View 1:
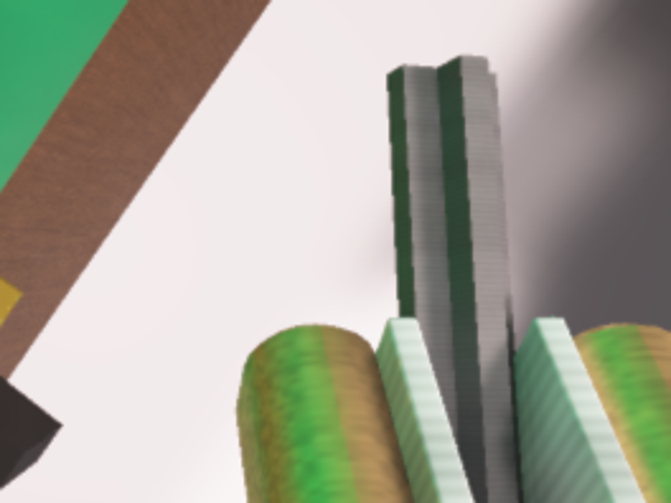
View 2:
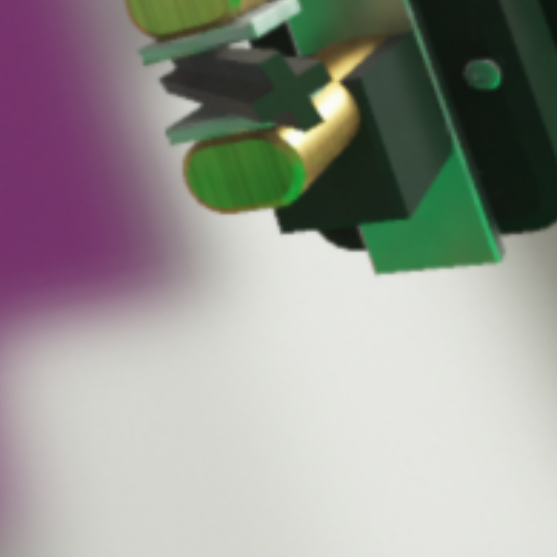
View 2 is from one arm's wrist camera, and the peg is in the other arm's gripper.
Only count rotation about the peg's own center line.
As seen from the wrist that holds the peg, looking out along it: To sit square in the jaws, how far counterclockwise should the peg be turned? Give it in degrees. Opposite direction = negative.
14
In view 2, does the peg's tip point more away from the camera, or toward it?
Toward
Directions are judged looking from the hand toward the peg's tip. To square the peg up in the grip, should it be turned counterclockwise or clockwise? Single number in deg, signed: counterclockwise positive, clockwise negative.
14
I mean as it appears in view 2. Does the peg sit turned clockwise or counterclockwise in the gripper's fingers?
Counterclockwise
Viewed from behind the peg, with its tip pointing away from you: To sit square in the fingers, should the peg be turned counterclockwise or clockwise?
Counterclockwise
